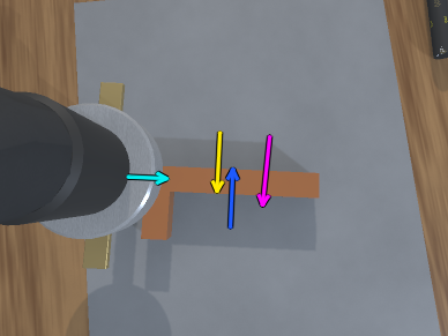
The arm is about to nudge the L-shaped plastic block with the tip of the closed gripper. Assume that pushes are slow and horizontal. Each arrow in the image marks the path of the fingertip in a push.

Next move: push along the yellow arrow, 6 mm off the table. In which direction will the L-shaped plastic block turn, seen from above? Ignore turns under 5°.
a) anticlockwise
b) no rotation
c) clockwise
b

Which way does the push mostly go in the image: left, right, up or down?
down
